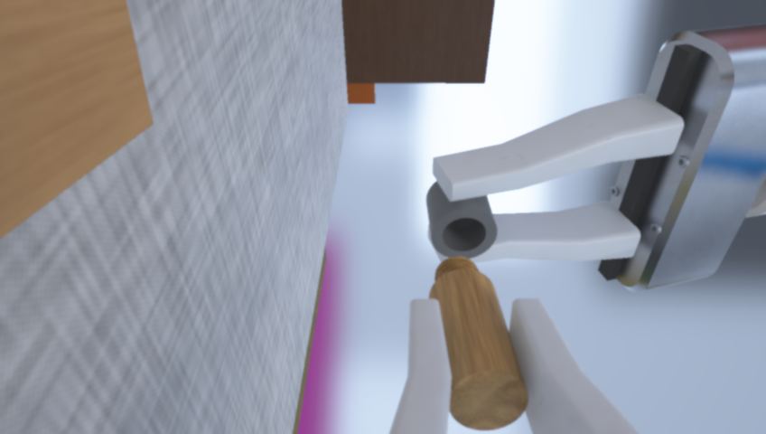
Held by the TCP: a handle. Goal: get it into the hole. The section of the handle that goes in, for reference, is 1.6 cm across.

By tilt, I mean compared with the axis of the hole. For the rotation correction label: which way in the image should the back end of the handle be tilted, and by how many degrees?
Left, 2°
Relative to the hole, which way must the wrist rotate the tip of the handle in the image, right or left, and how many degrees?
Right, 2 degrees
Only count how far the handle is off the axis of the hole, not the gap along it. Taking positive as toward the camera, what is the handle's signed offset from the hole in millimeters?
-1 mm
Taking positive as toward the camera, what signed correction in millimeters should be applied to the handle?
+1 mm
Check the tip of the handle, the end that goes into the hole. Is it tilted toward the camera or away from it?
Away from it
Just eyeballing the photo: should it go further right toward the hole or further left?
It should go further right.
